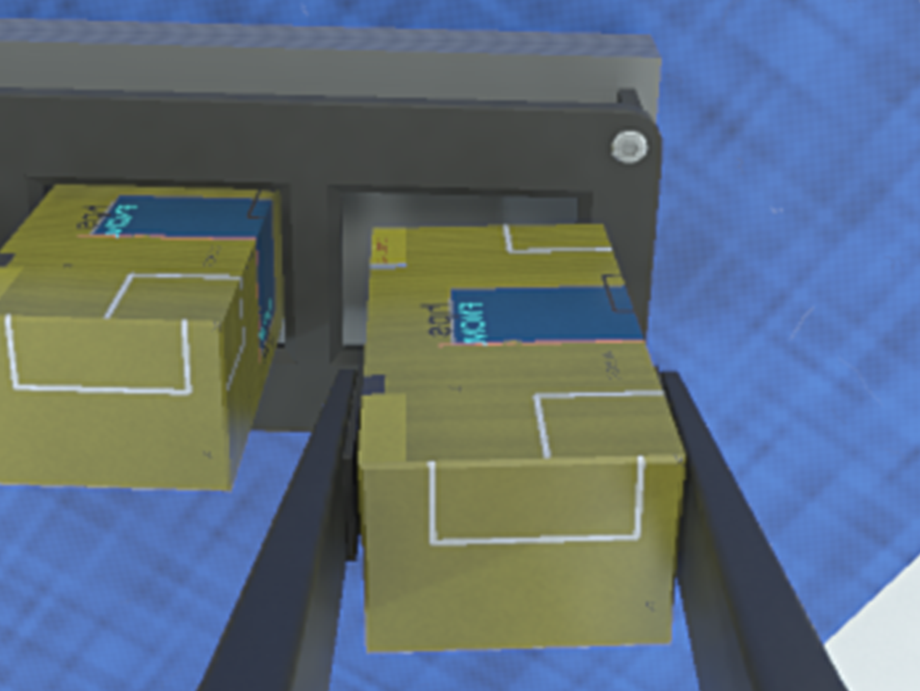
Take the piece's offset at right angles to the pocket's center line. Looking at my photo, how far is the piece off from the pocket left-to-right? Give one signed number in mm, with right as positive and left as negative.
+4.8 mm

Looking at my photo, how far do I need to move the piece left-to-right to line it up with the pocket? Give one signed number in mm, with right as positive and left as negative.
-4.8 mm

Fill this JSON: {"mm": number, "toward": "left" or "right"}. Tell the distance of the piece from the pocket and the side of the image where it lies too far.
{"mm": 4.8, "toward": "right"}

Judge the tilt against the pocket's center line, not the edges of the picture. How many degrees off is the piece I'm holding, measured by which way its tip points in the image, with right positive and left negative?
-3°

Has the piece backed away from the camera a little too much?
Yes

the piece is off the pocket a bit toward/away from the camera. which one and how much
away, 1.0 mm

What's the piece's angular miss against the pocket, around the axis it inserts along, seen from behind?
2 degrees counterclockwise
